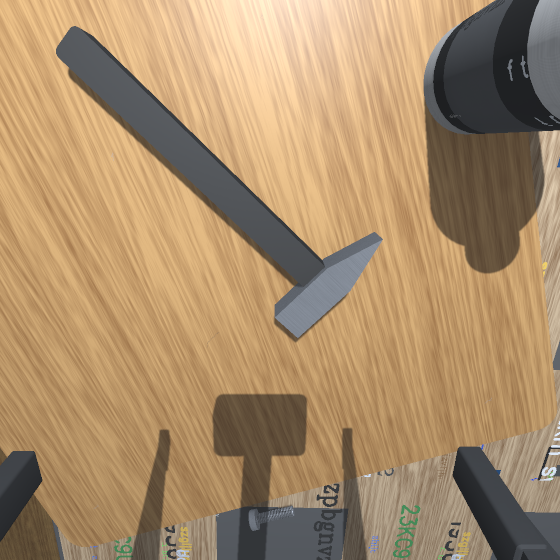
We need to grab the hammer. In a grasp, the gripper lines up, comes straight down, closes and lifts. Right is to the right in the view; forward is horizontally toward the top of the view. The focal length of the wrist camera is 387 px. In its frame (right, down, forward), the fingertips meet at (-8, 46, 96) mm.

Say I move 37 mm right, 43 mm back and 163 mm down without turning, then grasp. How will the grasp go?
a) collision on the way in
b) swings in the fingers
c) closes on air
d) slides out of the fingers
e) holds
d

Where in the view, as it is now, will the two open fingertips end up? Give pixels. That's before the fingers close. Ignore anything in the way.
(244, 326) and (394, 325)

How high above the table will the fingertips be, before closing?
7 mm

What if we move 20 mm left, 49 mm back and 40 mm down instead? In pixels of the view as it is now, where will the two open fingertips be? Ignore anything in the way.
(74, 482) and (339, 479)

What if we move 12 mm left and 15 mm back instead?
(6, 510) and (401, 505)
